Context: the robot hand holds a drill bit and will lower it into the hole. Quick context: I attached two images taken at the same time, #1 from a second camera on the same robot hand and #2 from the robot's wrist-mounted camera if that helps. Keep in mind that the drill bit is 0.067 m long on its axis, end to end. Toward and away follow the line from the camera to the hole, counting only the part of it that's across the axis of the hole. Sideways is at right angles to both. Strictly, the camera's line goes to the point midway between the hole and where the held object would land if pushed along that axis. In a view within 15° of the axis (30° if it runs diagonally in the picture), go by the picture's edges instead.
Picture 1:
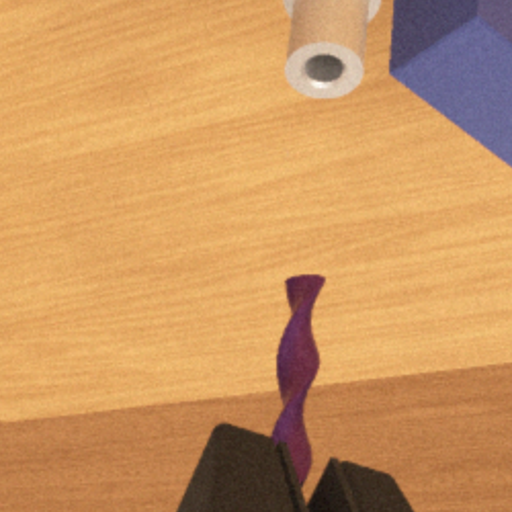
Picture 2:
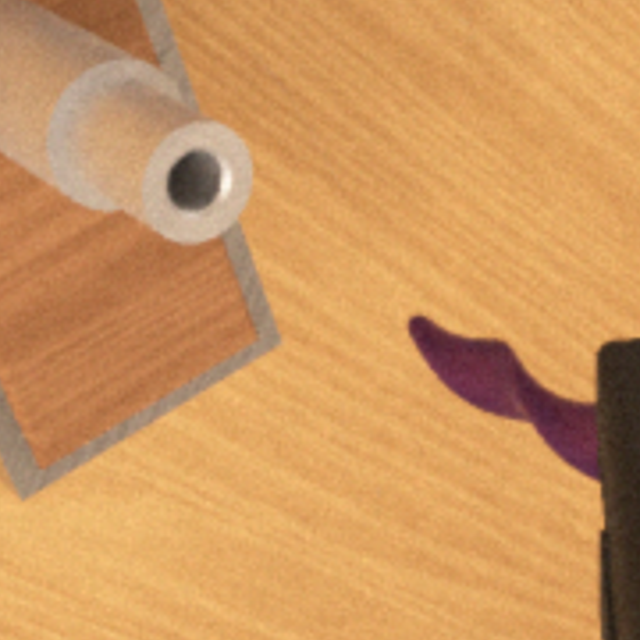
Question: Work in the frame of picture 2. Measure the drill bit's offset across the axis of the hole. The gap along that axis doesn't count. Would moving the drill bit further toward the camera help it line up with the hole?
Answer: No
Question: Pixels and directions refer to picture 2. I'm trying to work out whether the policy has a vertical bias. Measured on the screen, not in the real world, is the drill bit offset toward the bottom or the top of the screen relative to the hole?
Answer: Bottom
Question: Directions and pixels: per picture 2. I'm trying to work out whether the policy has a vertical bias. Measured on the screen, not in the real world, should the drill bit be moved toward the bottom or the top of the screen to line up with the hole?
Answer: Top
